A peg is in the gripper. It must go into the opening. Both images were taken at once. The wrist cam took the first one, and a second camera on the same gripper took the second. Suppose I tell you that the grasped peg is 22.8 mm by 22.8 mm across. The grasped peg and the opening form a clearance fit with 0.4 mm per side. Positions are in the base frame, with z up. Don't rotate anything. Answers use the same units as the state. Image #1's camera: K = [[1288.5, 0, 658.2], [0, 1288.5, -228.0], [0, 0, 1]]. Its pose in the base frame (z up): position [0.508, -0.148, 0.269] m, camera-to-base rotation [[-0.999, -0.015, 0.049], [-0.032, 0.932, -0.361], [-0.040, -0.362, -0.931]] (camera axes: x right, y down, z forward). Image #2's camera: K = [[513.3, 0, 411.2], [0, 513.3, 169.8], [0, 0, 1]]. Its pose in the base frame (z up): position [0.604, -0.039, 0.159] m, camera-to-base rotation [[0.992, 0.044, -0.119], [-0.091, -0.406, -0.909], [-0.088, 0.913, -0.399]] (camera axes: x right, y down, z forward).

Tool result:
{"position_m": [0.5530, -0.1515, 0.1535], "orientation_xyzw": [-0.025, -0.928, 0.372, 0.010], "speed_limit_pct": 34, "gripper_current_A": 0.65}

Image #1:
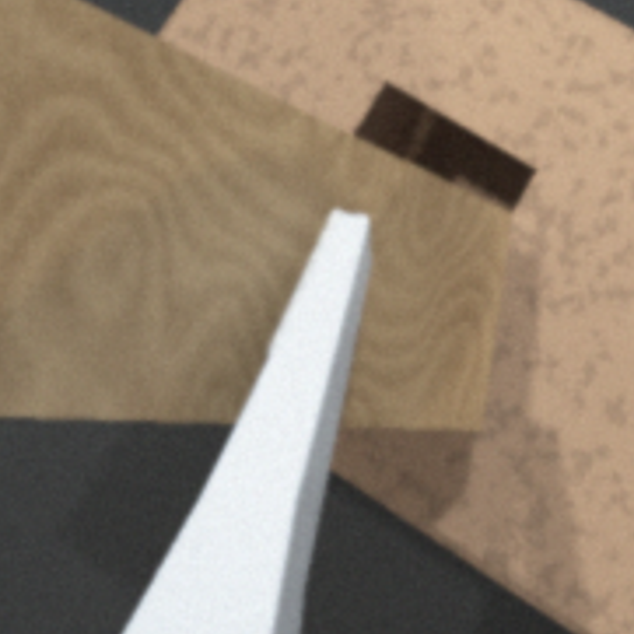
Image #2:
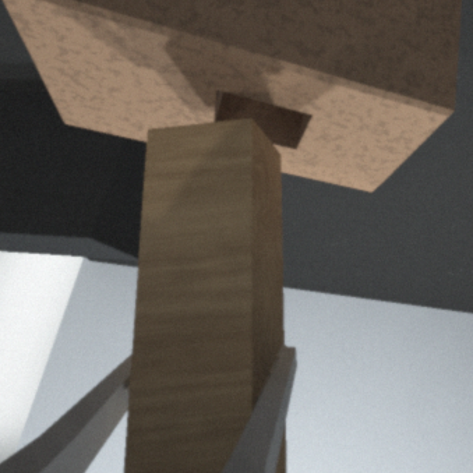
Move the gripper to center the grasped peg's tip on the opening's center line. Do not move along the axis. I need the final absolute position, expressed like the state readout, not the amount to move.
[0.5560, -0.1632, 0.1535]

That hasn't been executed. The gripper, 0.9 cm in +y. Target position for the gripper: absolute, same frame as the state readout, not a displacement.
[0.5530, -0.1425, 0.1535]
